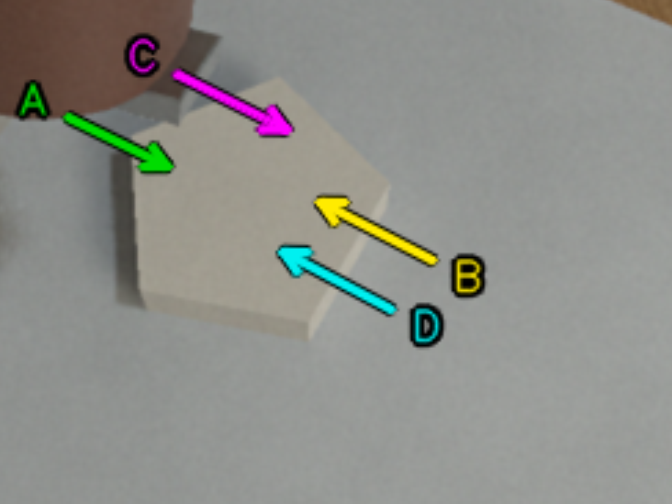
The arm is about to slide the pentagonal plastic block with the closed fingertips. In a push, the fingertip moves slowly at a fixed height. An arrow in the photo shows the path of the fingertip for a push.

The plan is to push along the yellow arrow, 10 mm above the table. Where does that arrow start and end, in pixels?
From (432, 260) to (320, 202)

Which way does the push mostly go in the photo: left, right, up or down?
left

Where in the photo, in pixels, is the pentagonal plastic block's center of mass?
(251, 210)

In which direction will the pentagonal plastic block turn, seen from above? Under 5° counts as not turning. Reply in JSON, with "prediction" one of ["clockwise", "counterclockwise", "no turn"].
{"prediction": "counterclockwise"}
